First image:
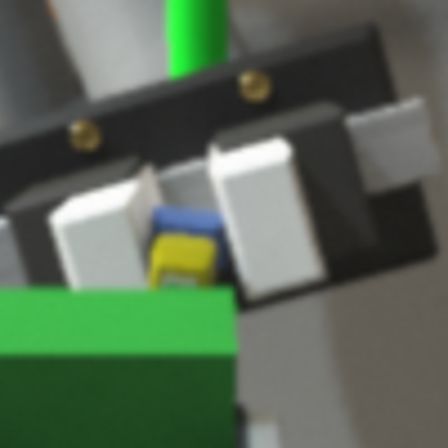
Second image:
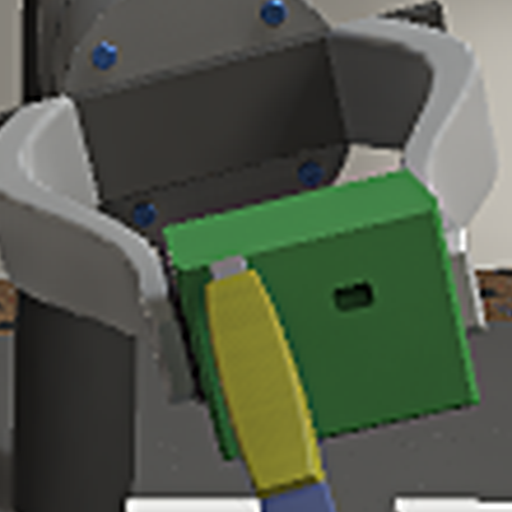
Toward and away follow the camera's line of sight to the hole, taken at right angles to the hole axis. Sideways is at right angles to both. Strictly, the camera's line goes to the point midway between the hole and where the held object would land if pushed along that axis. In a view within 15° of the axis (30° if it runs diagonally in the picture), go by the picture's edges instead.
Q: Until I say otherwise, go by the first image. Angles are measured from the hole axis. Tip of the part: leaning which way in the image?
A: Left
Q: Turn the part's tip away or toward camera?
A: away
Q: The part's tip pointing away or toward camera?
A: toward
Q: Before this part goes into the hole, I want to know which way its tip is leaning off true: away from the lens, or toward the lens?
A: Toward the lens
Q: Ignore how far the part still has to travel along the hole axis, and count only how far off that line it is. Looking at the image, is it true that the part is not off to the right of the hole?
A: No
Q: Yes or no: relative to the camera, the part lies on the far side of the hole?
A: No
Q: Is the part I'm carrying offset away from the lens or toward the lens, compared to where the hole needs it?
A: It's offset toward the lens.
